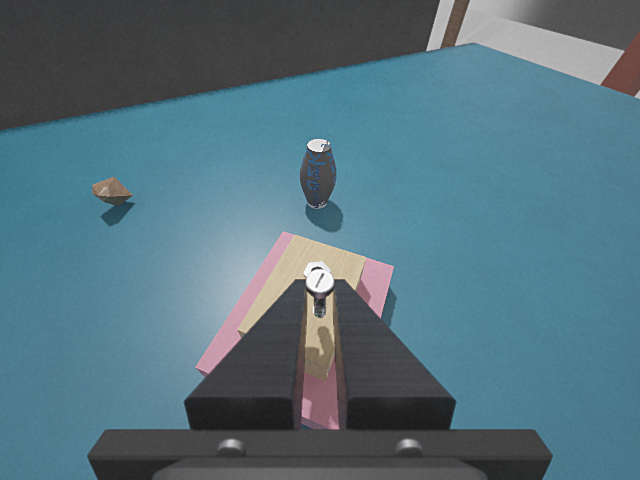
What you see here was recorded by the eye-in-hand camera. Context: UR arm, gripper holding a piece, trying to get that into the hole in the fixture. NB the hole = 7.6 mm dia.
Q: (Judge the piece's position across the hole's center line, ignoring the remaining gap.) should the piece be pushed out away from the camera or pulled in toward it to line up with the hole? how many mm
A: pushed out away from the camera, 28.2 mm

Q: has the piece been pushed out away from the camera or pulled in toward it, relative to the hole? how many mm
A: pulled in toward the camera, 28.2 mm

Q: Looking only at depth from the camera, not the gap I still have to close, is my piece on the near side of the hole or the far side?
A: It's on the near side.

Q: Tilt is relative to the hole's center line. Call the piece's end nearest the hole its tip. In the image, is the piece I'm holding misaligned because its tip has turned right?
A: Yes

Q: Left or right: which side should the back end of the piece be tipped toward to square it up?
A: Right

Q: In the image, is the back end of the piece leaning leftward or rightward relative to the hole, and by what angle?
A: Leftward, 2°

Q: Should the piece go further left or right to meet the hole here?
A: left
